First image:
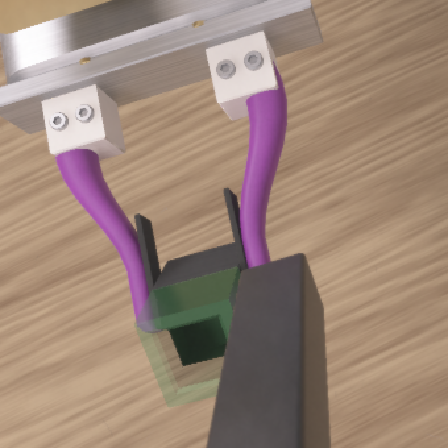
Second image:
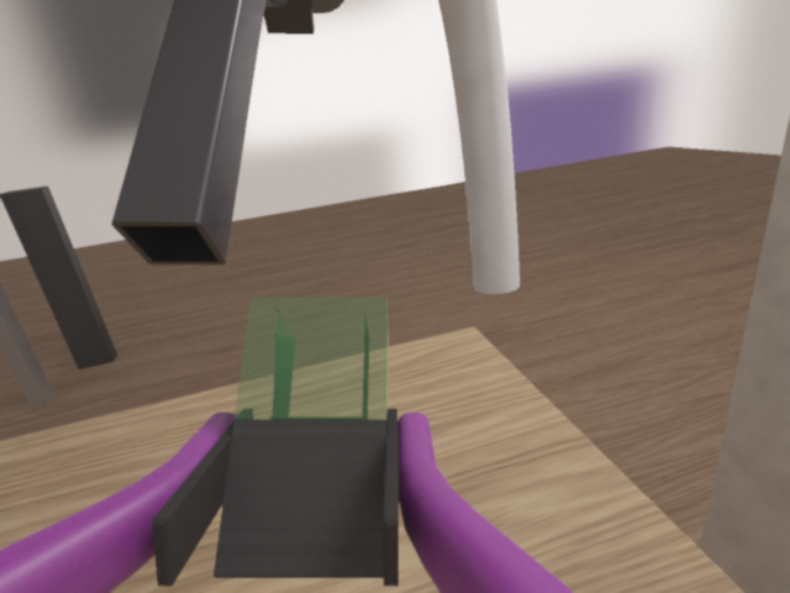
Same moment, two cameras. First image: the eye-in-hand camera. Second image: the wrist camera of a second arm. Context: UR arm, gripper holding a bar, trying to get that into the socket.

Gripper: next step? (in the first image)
Shift the bar 16 mm left and 26 mm away from the camera. Then slide it straight in.
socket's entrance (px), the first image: [197, 355]
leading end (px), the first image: [282, 291]
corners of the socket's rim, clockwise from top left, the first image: [155, 334], [217, 318], [238, 375], [178, 390]
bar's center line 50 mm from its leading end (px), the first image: [273, 418]
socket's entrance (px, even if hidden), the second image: [327, 321]
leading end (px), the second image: [172, 245]
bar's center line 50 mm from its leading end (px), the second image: [213, 53]
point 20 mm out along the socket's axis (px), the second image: [333, 235]
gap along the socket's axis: 9 mm
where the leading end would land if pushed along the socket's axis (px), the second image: [162, 292]
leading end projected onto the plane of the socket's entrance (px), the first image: [284, 275]
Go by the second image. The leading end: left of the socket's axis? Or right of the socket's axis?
left
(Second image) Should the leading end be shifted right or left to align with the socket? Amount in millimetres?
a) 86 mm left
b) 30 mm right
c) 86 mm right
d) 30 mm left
b
